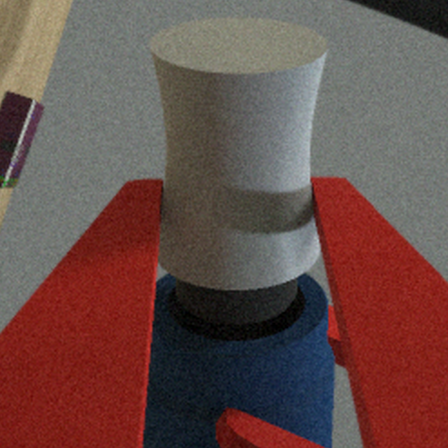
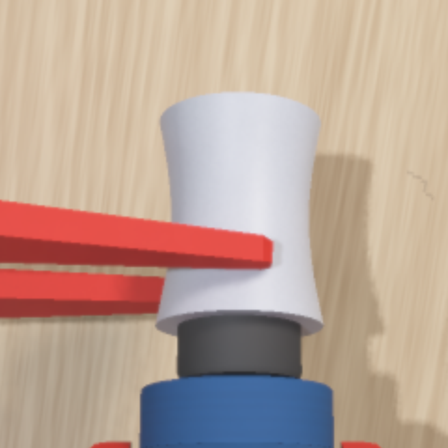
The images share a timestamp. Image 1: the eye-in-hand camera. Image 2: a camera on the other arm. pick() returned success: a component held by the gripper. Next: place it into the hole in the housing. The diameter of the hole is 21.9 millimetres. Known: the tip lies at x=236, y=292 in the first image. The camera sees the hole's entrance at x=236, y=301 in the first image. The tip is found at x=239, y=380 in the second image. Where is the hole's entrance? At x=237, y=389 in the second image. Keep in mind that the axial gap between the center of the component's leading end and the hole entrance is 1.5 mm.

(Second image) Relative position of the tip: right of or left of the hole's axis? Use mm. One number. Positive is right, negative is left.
0
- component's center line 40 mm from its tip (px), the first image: x=238, y=68
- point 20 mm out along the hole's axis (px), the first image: x=237, y=193
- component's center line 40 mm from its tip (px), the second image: x=240, y=148
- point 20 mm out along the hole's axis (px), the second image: x=237, y=270
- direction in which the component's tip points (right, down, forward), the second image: [0.01, 0.98, -0.22]
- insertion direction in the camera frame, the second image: [0.01, 0.98, -0.22]
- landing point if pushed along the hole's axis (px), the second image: x=239, y=389
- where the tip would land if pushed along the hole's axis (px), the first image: x=236, y=299
